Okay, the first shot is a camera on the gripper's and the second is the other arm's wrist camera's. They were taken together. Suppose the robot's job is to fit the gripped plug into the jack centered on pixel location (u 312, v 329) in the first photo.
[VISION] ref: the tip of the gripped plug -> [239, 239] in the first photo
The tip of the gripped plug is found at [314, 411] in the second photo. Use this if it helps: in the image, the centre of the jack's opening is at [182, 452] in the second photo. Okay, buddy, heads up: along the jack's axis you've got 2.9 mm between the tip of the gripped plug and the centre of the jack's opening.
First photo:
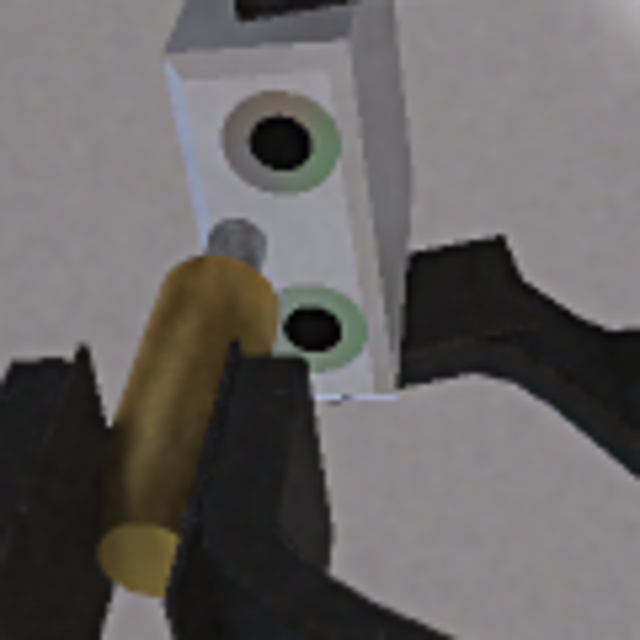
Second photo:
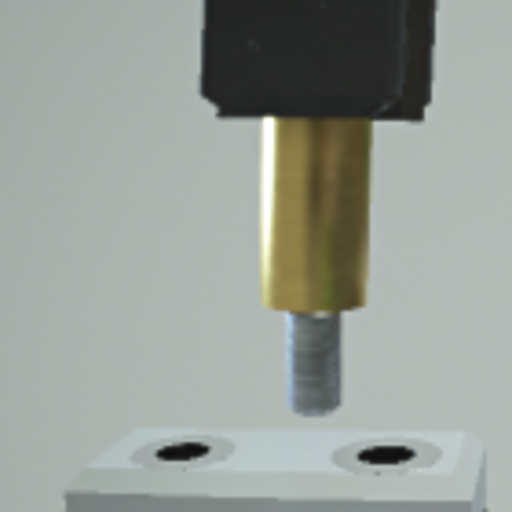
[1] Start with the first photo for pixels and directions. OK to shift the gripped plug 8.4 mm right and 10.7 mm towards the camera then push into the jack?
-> Not yet. That move goes the wrong way. Tilt the gripped plug's tail end 3° away from the camera, pivoting on its leading end. Shift the gripped plug 8.4 mm right and 10.7 mm away from the camera. Then guide it straight in.
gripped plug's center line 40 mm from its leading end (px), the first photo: [151, 546]
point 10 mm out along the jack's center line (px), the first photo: [302, 396]
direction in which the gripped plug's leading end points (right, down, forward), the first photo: [-0.02, -0.51, 0.86]
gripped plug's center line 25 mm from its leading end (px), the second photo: [316, 158]
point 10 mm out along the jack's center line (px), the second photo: [173, 353]
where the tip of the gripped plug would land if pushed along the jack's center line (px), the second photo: [316, 439]
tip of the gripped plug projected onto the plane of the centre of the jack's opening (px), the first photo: [243, 221]
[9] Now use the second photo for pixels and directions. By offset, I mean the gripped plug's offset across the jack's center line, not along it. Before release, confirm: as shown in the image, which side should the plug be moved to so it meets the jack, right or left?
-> Left
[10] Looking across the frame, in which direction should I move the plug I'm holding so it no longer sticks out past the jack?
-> To the left.
